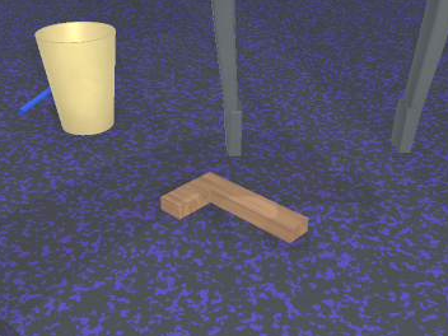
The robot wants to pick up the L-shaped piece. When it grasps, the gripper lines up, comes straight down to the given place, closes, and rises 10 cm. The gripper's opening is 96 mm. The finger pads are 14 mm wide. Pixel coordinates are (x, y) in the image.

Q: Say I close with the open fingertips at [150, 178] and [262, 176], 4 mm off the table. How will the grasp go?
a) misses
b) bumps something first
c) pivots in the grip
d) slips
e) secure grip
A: d
